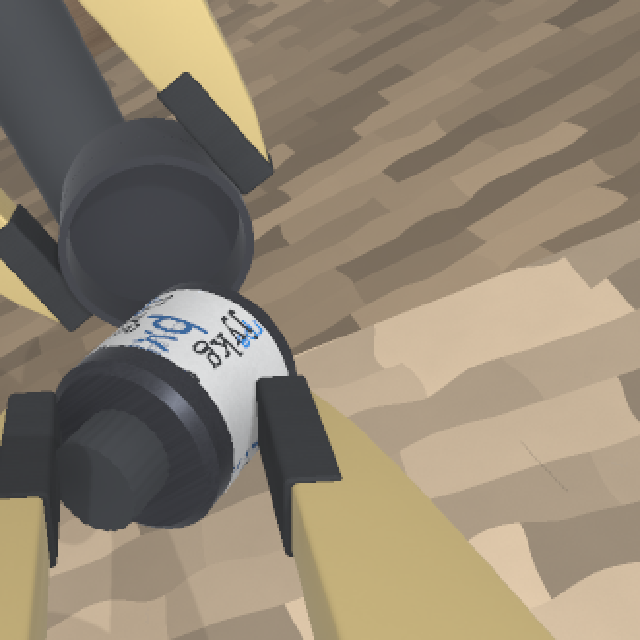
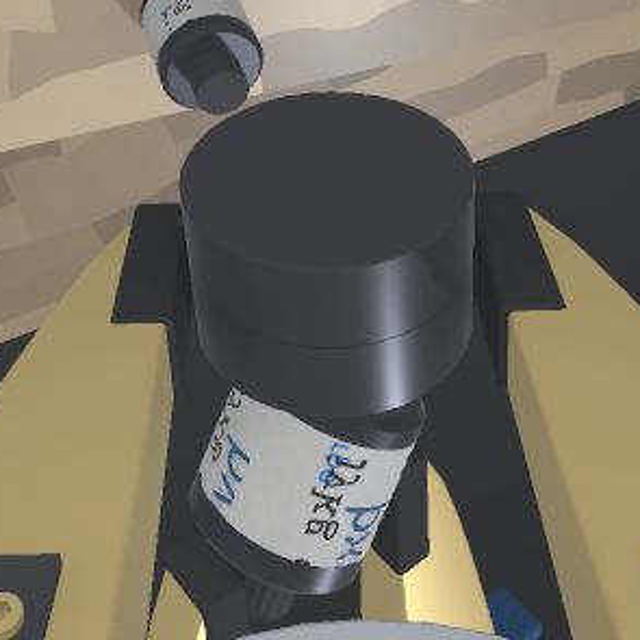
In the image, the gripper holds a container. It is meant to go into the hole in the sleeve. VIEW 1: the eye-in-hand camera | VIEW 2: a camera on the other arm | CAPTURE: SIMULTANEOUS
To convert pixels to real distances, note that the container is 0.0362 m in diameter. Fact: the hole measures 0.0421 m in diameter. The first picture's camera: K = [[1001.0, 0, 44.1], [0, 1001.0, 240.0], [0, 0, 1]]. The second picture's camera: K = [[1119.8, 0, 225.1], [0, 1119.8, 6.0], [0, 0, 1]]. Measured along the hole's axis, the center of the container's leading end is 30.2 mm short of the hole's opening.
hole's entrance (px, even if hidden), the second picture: [332, 310]
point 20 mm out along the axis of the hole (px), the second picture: [337, 394]
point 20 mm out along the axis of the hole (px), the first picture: [160, 286]
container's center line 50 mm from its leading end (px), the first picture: [92, 487]
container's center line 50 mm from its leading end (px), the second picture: [248, 585]
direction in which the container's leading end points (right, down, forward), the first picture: [0.58, -0.38, 0.72]
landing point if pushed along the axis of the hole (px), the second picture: [336, 245]
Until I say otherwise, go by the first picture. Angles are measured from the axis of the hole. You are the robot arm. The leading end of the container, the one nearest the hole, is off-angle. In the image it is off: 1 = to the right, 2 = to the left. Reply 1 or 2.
1
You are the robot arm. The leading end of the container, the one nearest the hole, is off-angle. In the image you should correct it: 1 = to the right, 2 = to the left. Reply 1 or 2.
2
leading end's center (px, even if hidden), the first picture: [219, 355]
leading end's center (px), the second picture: [343, 366]
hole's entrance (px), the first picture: [155, 248]
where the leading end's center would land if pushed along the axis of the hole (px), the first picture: [205, 291]
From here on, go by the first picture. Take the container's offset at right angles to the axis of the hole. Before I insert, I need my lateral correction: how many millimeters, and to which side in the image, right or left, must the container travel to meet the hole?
9.9 mm, left
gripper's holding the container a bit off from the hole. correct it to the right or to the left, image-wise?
to the left
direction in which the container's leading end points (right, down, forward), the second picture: [0.36, -0.92, -0.13]
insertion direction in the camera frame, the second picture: [-0.09, -0.88, -0.47]
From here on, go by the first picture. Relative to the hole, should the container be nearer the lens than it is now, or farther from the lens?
Nearer
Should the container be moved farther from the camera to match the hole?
No
